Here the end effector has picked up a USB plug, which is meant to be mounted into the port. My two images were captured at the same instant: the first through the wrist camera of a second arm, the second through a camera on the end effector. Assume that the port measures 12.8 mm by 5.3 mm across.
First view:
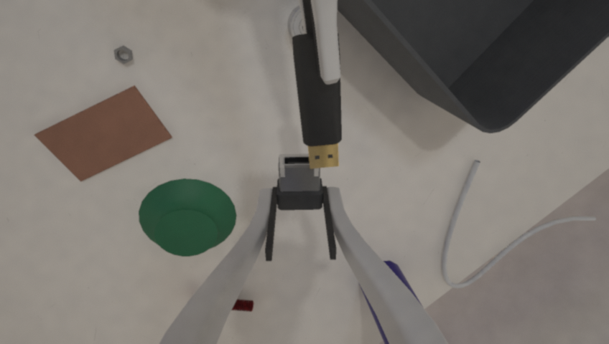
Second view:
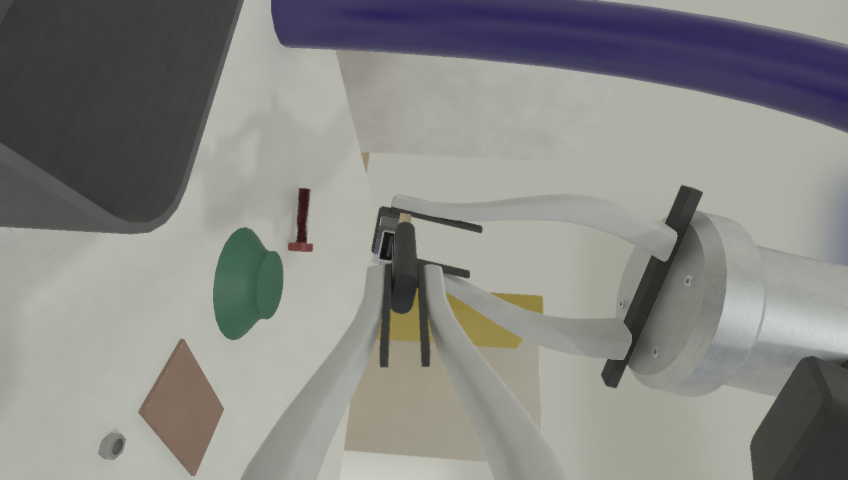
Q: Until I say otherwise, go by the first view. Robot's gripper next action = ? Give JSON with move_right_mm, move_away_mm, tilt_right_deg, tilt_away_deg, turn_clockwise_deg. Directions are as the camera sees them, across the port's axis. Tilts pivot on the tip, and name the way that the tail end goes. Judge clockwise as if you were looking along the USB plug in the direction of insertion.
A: {"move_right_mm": -10.6, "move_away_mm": 4.1, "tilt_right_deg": 5, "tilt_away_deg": 2, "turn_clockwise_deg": 0}
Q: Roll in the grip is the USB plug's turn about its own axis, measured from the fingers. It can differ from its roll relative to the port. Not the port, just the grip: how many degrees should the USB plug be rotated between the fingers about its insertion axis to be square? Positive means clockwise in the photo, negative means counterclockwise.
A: -12°
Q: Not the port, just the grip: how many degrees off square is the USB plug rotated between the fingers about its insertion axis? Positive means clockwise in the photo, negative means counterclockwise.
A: 12°
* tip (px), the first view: (324, 164)
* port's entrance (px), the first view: (299, 160)
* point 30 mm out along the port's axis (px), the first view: (298, 94)
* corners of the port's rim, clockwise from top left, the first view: (284, 157), (313, 156), (314, 163), (284, 164)
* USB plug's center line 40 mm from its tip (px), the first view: (317, 72)
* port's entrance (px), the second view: (387, 246)
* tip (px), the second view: (403, 226)
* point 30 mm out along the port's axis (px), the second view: (384, 276)
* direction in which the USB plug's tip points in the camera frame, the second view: [-0.05, -0.44, 0.90]
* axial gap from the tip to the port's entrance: 0.7 mm
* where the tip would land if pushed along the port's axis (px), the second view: (403, 225)
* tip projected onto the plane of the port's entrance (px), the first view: (324, 166)
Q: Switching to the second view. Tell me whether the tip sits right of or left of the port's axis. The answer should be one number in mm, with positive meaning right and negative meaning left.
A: 5.9
